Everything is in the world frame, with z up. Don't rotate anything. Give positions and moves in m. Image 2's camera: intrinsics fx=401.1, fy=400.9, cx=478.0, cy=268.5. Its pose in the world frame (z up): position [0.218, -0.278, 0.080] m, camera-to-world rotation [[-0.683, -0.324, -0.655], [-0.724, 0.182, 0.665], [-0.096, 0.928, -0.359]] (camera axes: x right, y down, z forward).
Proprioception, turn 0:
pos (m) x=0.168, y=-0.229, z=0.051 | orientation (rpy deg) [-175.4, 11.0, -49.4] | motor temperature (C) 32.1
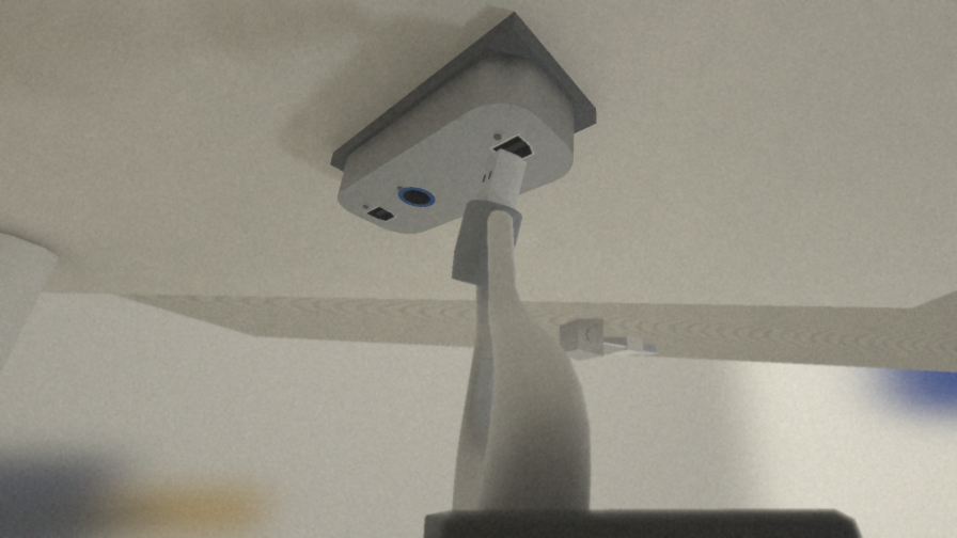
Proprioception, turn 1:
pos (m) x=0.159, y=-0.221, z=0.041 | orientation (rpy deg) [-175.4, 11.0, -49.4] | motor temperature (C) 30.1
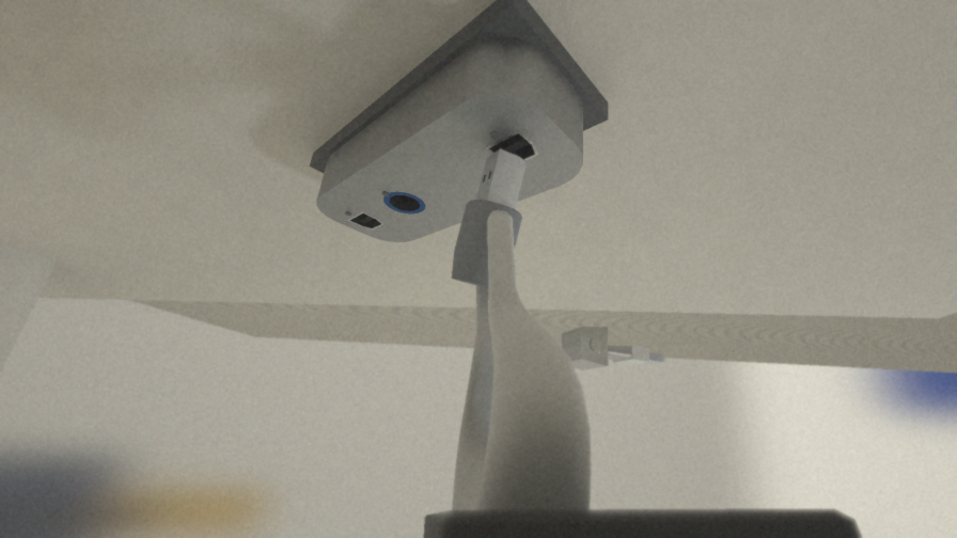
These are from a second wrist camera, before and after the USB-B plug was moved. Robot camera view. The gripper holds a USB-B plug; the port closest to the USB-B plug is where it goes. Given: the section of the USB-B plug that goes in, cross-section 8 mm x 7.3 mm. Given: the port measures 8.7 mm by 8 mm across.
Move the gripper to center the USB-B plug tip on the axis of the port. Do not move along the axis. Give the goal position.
x=0.158, y=-0.222, z=0.041
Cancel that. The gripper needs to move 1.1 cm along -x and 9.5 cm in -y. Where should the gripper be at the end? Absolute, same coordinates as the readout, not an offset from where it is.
x=0.148, y=-0.316, z=0.041
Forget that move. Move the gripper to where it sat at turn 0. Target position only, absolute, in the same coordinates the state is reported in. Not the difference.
x=0.168, y=-0.229, z=0.051
